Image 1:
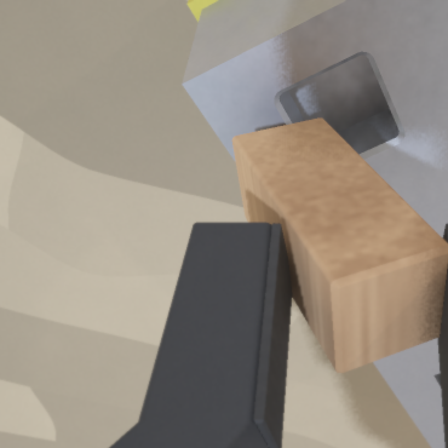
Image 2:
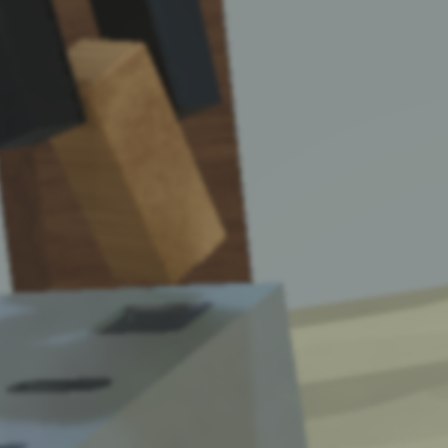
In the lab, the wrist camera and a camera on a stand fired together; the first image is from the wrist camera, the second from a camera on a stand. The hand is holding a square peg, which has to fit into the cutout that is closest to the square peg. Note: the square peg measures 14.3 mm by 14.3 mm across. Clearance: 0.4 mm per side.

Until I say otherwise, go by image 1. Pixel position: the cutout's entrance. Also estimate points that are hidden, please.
(341, 118)
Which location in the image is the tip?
(282, 168)
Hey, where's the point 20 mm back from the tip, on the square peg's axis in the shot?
(334, 235)
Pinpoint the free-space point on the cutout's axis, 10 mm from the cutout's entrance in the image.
(347, 150)
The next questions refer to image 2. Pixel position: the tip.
(170, 259)
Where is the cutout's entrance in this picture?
(151, 318)
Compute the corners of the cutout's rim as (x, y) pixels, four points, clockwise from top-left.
(88, 333), (126, 306), (212, 303), (176, 330)
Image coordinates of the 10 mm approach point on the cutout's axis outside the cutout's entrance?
(140, 257)
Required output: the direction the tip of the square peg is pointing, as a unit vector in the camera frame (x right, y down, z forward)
[0.29, 0.76, 0.58]
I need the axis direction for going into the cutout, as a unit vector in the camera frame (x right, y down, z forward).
[0.11, 0.93, 0.35]
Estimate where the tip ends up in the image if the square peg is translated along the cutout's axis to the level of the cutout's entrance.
(177, 299)
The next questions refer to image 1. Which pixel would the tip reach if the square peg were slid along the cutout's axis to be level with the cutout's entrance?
(281, 146)
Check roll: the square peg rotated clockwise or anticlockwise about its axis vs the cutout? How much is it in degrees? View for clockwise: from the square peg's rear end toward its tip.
clockwise, 23°
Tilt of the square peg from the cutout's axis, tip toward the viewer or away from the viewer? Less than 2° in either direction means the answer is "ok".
ok
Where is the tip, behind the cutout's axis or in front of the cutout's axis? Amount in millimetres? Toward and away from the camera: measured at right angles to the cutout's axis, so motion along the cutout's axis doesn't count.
behind, 3.9 mm
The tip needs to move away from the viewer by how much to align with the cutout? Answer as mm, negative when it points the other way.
-3.9
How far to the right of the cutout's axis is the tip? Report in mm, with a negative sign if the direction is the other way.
-10.1
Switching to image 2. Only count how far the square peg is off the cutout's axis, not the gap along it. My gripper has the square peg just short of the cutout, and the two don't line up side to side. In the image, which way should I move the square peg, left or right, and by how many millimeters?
Left, 4.6 mm
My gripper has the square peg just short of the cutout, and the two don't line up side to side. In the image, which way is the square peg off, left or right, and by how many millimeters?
Right, 4.6 mm
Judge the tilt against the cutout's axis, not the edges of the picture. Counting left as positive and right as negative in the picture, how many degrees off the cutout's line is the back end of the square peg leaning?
13°
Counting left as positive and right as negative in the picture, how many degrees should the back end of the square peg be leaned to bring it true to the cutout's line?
-13°
